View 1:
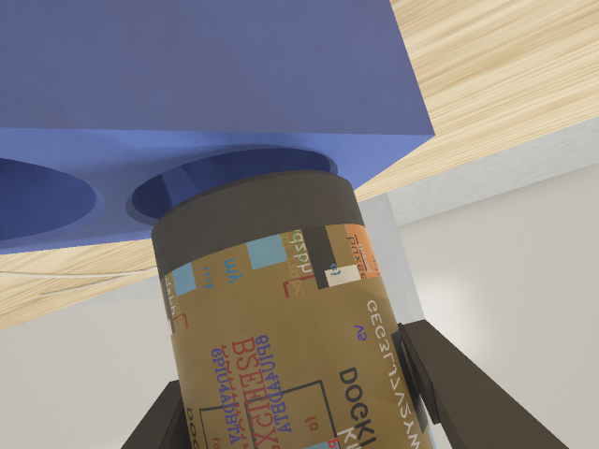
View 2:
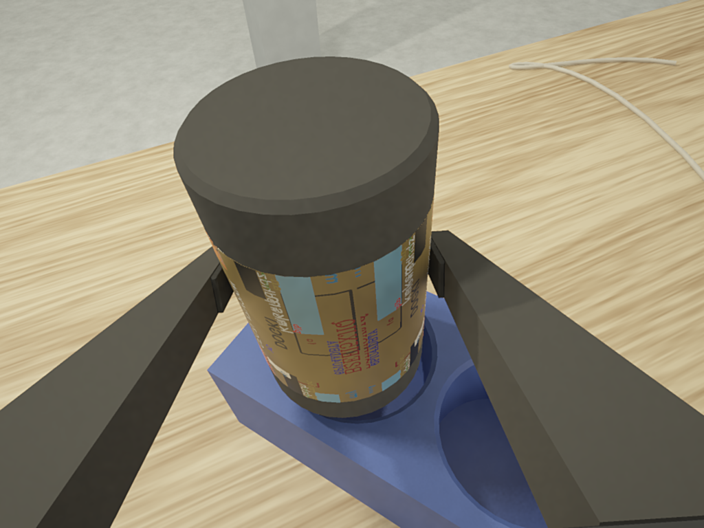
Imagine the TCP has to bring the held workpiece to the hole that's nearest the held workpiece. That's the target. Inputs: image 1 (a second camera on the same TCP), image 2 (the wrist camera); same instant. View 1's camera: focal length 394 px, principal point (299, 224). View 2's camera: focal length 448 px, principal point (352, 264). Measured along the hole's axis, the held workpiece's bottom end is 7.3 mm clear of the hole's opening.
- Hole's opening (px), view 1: (237, 196)
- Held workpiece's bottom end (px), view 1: (254, 211)
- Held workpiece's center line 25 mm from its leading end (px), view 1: (274, 290)
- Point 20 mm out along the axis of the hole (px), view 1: (249, 256)
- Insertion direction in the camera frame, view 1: [-0.23, -0.95, 0.22]
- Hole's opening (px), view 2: (357, 345)
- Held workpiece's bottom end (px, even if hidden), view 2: (345, 345)
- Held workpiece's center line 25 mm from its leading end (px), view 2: (339, 310)
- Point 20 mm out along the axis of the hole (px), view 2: (356, 319)
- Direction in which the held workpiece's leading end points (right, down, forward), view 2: [0.08, 0.64, 0.76]
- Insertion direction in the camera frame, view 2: [0.04, 0.65, 0.76]
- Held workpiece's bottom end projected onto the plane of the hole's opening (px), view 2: (346, 354)
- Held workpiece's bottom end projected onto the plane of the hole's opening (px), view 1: (249, 189)
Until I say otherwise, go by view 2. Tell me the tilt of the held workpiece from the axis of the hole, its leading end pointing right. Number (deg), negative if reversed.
2
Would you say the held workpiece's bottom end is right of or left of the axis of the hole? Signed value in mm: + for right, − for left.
-5.1
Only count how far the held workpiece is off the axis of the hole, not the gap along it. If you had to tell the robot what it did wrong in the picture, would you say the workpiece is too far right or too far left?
I'd say it's too far left.
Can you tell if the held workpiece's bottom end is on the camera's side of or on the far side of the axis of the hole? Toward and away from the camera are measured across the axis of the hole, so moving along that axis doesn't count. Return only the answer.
Camera's side
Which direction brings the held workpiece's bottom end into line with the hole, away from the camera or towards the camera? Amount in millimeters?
3.6 mm away
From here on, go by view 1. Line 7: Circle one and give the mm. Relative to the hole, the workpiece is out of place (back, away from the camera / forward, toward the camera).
Forward, toward the camera, 4.6 mm
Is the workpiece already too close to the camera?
Yes
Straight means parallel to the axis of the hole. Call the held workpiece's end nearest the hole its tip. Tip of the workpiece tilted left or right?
Left
